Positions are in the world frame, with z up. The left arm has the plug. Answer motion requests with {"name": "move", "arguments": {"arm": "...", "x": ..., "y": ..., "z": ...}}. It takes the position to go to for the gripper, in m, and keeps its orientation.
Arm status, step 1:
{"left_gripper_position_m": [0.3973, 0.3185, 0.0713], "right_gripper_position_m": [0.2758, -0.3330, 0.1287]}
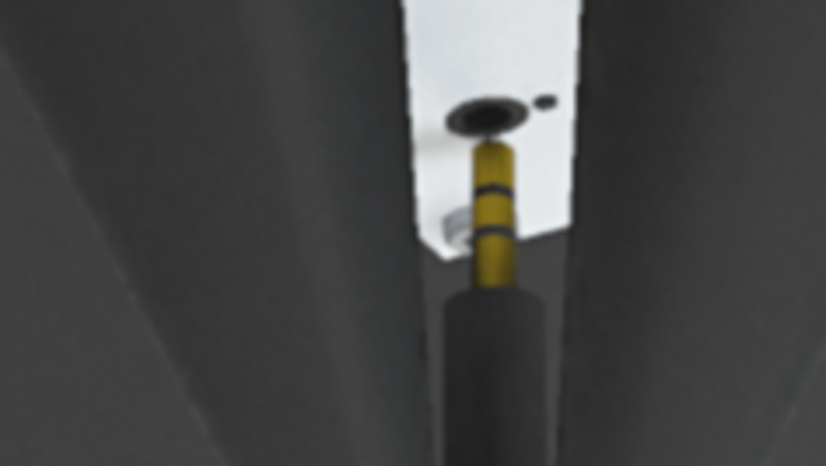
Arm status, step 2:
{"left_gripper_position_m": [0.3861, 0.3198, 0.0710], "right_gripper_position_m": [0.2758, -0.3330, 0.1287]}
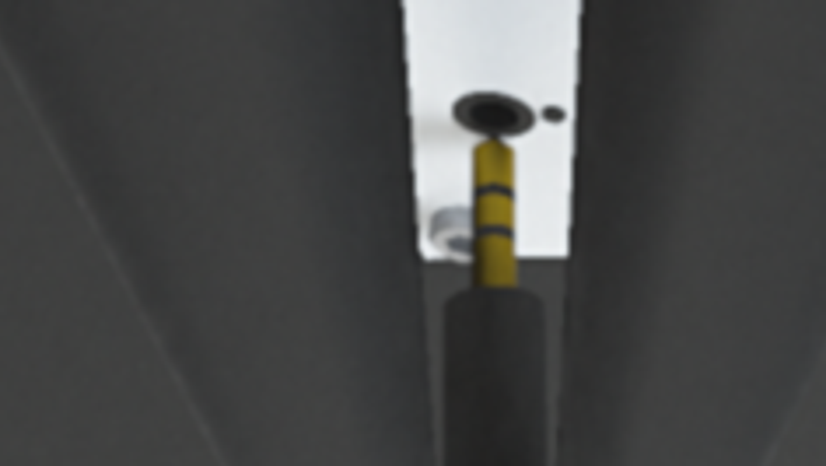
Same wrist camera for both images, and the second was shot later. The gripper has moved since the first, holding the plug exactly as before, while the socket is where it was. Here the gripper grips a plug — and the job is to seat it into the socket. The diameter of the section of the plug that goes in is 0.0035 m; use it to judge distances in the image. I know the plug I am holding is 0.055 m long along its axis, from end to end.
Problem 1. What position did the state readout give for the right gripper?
[0.2758, -0.3330, 0.1287]
